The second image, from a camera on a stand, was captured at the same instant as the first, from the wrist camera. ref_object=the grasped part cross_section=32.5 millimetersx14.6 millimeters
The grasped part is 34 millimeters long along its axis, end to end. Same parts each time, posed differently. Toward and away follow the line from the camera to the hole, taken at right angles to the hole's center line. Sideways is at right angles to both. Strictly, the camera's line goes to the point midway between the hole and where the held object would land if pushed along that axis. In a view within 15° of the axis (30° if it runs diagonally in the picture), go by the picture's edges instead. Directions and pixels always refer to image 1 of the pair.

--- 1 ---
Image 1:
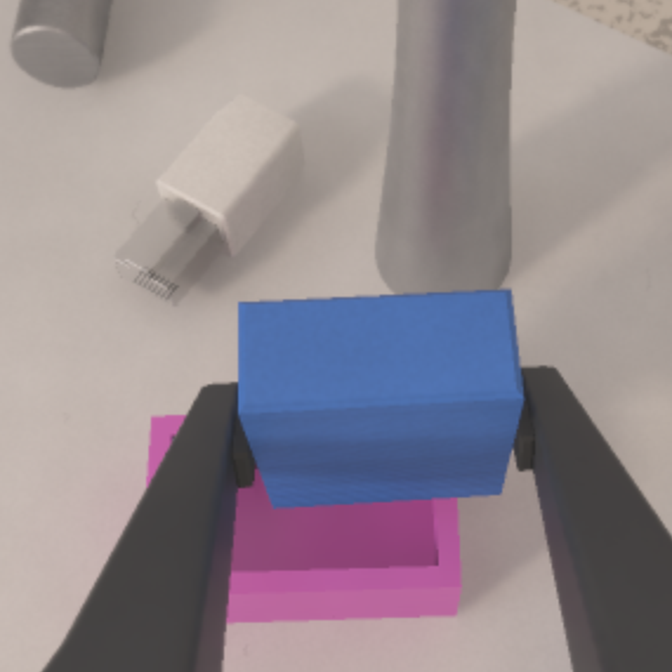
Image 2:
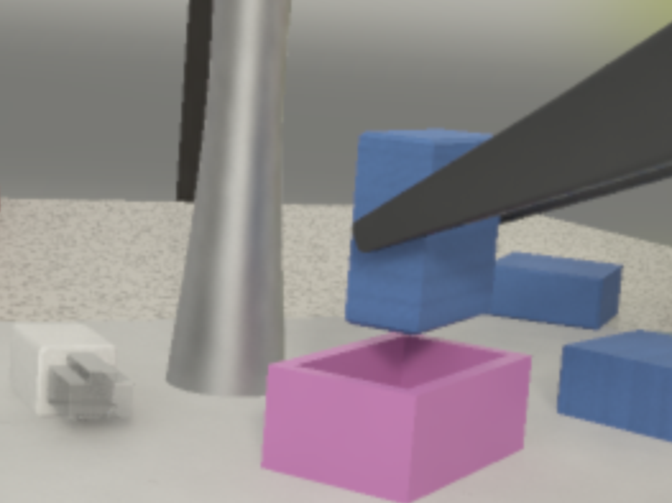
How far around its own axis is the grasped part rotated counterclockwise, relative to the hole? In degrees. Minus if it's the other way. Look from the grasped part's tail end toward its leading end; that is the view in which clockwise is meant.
2

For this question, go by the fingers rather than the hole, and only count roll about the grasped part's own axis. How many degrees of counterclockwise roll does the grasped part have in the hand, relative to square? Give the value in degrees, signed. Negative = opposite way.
0
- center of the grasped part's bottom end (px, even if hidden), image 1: (385, 456)
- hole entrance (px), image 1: (302, 498)

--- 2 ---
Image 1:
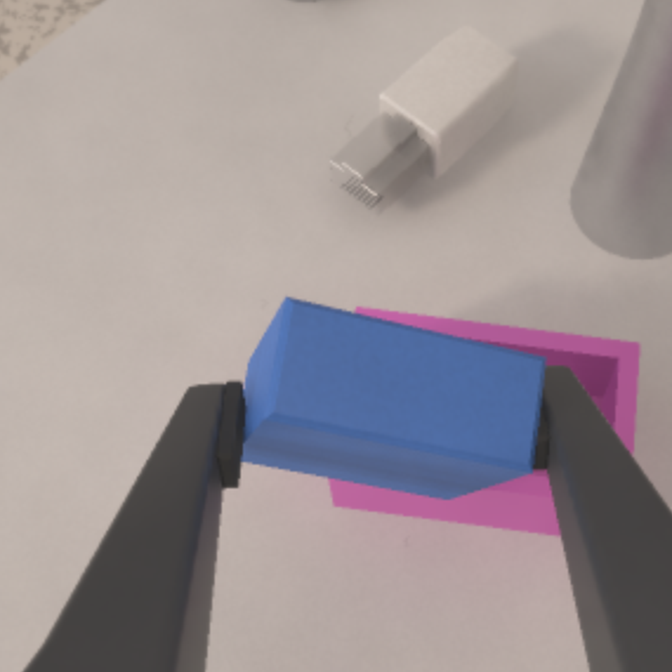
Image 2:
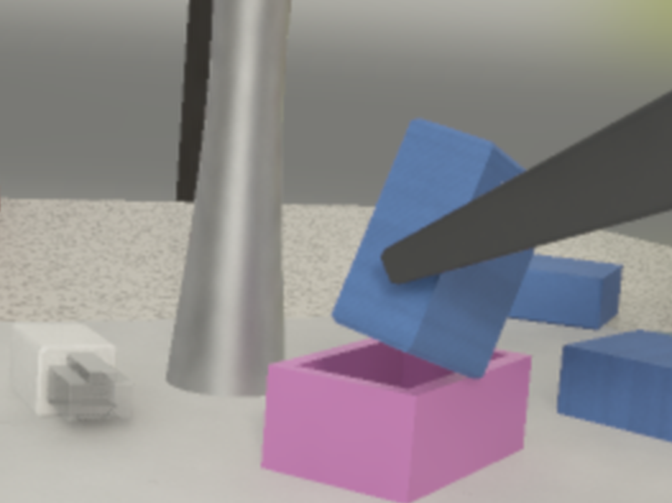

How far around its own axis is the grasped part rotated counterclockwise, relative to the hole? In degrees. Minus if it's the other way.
1

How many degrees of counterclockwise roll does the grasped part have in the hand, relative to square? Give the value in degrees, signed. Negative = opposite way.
-12
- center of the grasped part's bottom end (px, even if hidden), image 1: (348, 432)
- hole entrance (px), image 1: (487, 403)

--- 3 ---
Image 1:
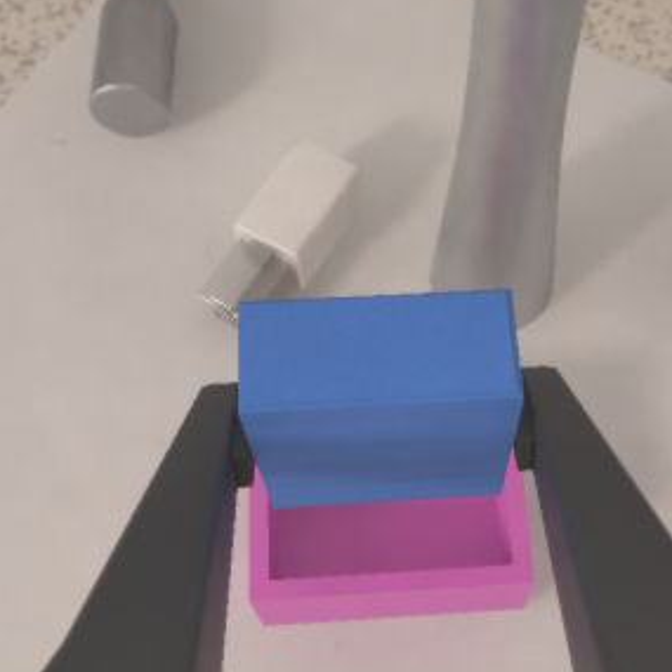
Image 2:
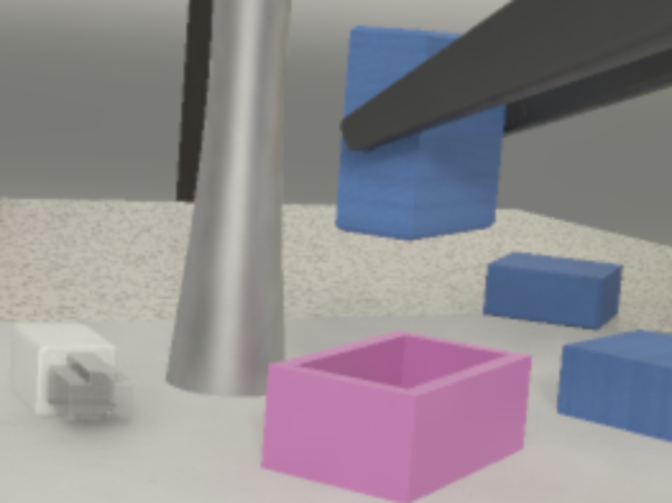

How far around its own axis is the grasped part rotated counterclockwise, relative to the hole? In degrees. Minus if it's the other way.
0

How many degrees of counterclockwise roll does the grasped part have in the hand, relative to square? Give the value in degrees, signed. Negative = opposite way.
0
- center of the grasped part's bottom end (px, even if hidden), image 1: (385, 457)
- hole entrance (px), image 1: (388, 509)

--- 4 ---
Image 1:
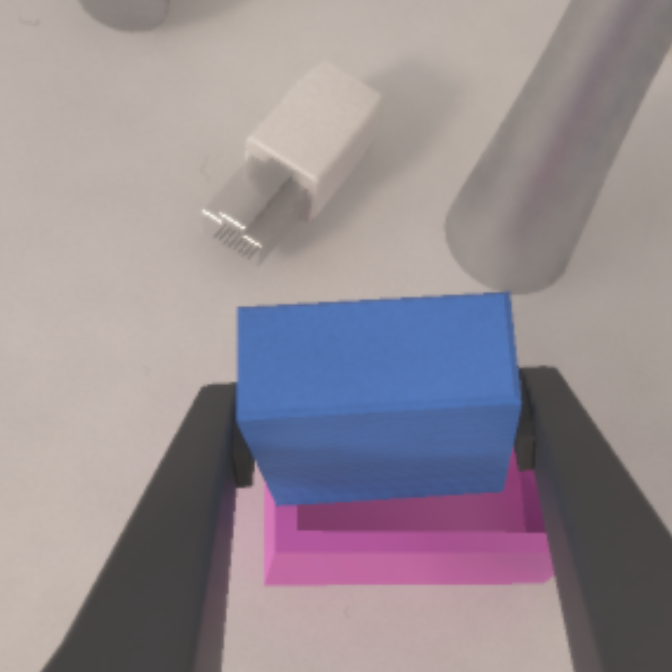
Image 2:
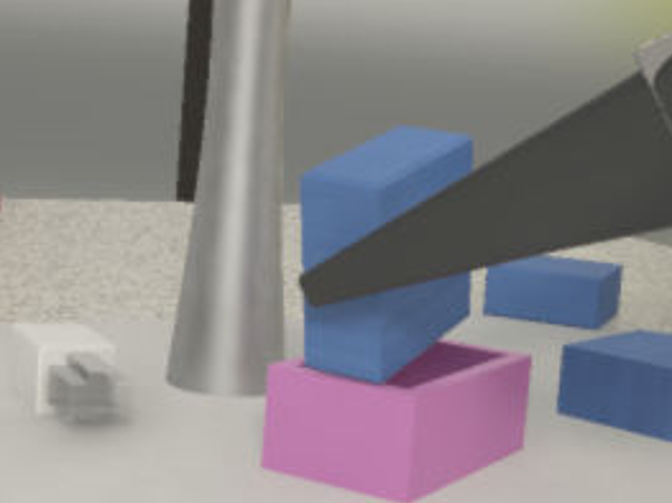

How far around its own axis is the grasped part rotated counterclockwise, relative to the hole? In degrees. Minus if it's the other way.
0

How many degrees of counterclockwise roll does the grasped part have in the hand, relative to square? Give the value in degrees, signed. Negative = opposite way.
0
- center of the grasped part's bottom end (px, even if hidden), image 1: (388, 453)
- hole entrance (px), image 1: (427, 462)
